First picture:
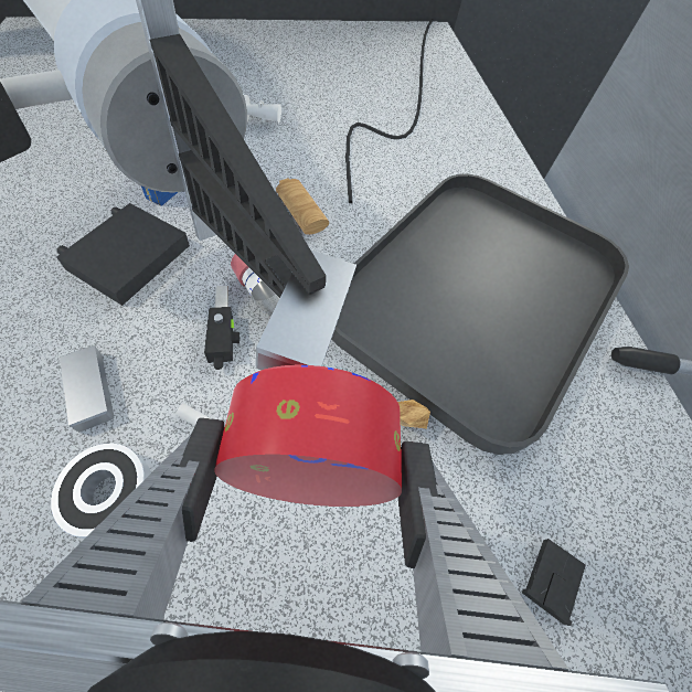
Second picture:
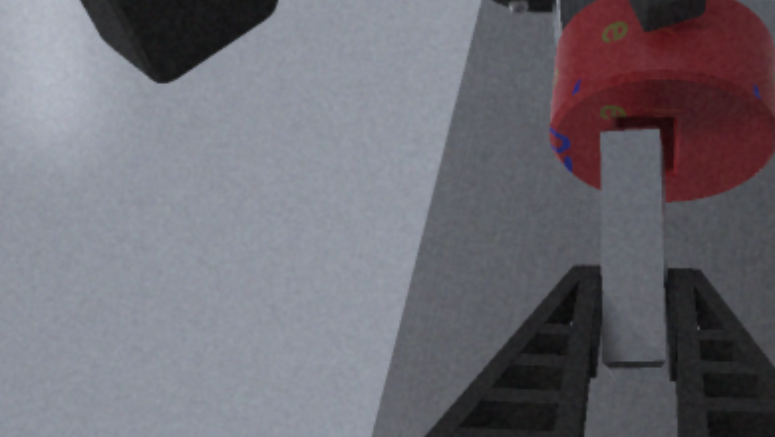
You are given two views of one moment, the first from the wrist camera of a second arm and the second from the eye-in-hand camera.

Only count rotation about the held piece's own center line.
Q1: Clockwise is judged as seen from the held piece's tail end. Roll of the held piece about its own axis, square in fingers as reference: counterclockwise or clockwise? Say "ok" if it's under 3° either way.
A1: counterclockwise
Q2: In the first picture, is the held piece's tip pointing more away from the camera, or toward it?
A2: toward
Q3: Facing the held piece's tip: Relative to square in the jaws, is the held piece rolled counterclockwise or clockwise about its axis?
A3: clockwise
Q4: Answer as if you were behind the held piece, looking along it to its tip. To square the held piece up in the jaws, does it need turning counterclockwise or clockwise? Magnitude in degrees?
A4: clockwise, 5°
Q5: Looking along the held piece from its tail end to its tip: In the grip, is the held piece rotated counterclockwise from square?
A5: yes
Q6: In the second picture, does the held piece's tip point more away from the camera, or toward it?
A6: away
